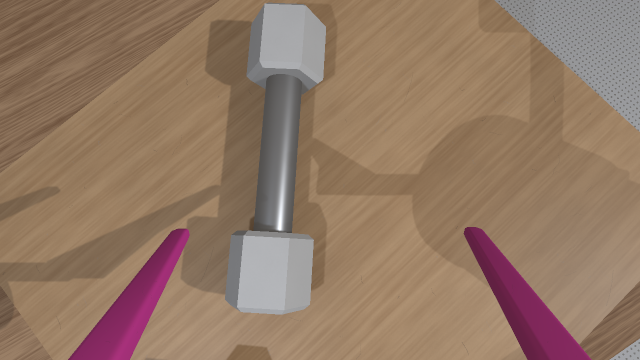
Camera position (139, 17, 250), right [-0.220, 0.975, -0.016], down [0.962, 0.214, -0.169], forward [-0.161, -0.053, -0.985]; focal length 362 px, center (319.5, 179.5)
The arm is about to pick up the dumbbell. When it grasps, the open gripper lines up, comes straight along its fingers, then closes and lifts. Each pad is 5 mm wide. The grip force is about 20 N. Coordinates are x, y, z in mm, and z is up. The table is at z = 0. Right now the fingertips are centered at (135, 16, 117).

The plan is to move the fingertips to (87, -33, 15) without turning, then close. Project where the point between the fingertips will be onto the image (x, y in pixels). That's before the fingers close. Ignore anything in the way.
(270, 148)

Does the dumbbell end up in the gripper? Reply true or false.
true

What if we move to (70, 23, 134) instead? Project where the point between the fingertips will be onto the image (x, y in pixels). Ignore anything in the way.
(386, 50)

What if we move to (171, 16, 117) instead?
(303, 332)
